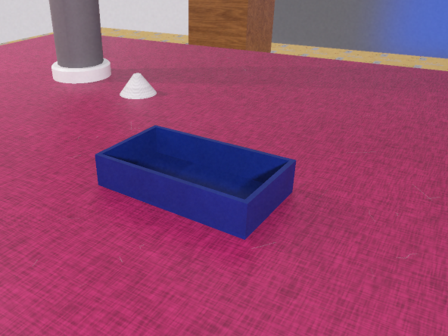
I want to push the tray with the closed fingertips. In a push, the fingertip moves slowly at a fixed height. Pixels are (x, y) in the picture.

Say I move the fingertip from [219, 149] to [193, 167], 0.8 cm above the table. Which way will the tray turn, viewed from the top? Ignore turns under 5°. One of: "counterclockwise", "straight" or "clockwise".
counterclockwise
